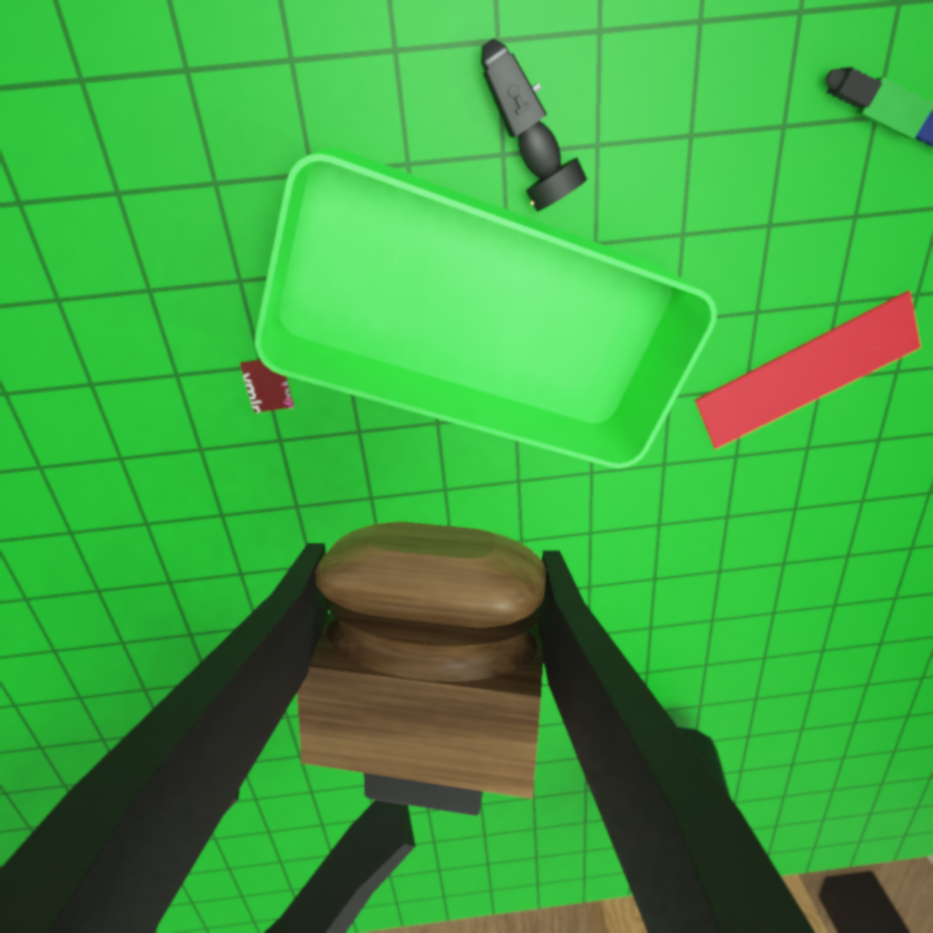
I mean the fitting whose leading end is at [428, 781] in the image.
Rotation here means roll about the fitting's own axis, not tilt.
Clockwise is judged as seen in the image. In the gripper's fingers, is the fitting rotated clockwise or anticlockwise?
Clockwise
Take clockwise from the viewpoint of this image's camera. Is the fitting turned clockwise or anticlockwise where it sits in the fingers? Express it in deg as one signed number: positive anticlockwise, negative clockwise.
-9
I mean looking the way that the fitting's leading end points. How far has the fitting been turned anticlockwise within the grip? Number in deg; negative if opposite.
-9
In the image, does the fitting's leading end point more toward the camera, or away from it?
Away
